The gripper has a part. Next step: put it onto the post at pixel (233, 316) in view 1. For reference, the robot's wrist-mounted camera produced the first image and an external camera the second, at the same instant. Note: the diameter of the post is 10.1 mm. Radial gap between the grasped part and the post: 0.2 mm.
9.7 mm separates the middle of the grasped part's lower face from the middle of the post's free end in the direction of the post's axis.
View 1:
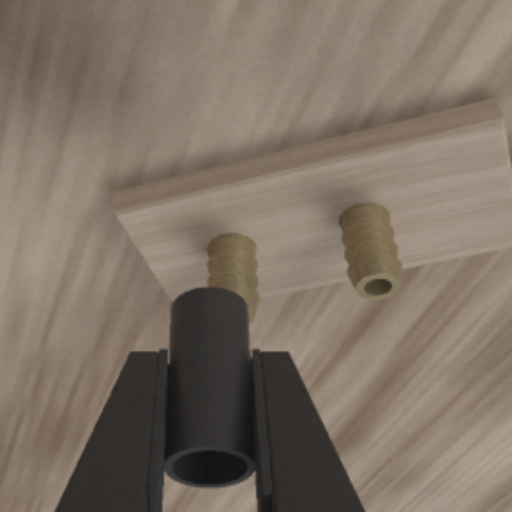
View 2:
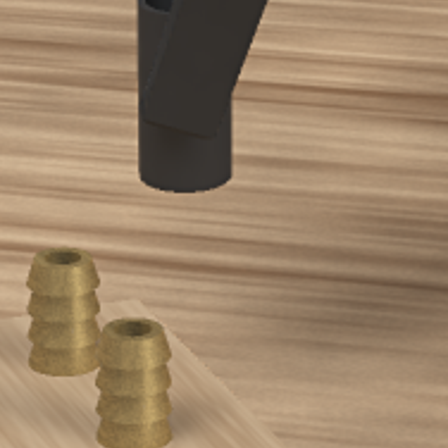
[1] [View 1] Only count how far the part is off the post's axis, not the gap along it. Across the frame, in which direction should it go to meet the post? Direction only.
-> right

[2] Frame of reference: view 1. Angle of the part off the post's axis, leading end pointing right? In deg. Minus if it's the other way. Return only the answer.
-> 0

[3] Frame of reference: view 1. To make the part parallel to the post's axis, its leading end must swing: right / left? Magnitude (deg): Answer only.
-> 0°

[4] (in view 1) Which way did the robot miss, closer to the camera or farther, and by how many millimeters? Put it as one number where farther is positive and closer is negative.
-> -17 mm

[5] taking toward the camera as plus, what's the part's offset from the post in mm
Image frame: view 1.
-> +17 mm
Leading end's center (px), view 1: x=209, y=308
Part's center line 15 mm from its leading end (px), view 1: x=209, y=396
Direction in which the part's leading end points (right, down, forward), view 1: [0.00, -0.63, 0.78]
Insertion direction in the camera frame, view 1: [0.00, -0.63, 0.78]
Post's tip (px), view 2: x=62, y=257
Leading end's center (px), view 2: x=185, y=177
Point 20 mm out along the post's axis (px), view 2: x=59, y=119
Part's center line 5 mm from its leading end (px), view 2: x=185, y=142
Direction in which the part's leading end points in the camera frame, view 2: [0.03, 0.92, 0.40]
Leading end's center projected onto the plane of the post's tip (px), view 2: x=186, y=243
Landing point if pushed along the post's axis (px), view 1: x=209, y=260

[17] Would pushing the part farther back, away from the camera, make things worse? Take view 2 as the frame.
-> Yes

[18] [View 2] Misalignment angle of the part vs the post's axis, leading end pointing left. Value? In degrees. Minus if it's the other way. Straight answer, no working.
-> 0

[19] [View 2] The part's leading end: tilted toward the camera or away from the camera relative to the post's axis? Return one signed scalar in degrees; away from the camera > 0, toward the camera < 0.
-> 0
